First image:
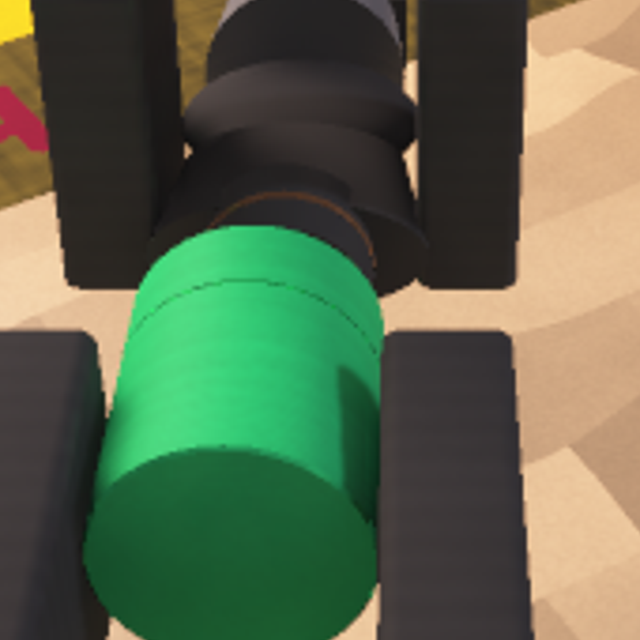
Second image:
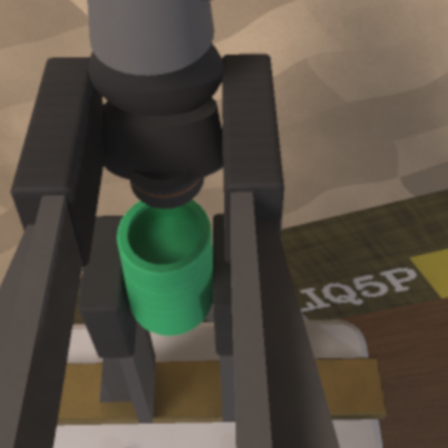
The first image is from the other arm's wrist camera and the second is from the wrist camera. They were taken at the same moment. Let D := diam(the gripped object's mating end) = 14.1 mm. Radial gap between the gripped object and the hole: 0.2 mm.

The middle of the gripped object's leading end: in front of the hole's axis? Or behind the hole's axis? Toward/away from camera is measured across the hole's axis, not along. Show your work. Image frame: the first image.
The first image: leading end at x=283, y=300, hole at x=258, y=327
The second image: leading end at x=167, y=179, hole at x=164, y=230
Let g be the gap along the axis, d the offset away from the first image's camera, and s the offset to the right in the first image
s ≈ 1.6 mm
In the first image it looks 2.4 mm out along the axis: 0.6 g - 0.8 d + 0.01 s = 2.4
In the second image it looks 9.1 mm out along the axis: 0.55 g + 0.83 d - 0.02 s = 9.1
Solving: g = 9.9 mm, d = 4.4 mm
=> Behind
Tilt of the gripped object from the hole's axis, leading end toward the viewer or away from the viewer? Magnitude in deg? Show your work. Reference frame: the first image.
Leading end at x=283, y=300
50 mm back along its center line: x=311, y=15
If it were straight, that would be at x=310, y=15
The difference has a component of 0.0 px toward the viewer
At about 8.82 px/mm, that's 0.0 / 8.82 = 0.0 mm
Its rear end leans asin(0.0 / 50) = 0° that way
=> 0 degrees
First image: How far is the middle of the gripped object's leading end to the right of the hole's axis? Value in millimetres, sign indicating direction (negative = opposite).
1.6
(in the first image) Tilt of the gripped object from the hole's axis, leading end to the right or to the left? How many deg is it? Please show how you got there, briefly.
Leading end at x=283, y=300
50 mm back along its center line: x=311, y=15
If it were straight, that would be at x=310, y=15
The difference has a component of 0.7 px to the right
At about 9.81 px/mm, that's 0.7 / 9.81 = 0.1 mm
Its rear end leans asin(0.1 / 50) = 0° that way
=> 0 degrees
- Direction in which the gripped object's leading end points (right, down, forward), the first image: [0.00, 0.55, -0.84]
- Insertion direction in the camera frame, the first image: [0.00, 0.55, -0.84]
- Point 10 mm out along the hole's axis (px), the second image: x=160, y=199
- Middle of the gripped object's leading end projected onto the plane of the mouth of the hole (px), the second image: x=170, y=210
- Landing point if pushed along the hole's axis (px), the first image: x=275, y=378
